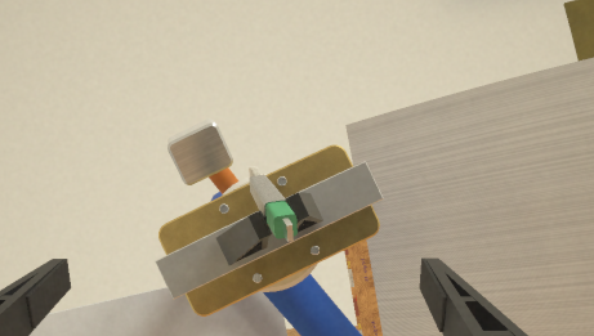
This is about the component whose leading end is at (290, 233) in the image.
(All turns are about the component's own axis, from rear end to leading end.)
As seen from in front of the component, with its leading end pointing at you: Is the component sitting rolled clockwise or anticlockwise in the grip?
clockwise

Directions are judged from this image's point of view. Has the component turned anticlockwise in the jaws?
no

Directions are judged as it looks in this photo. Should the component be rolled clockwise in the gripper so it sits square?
no
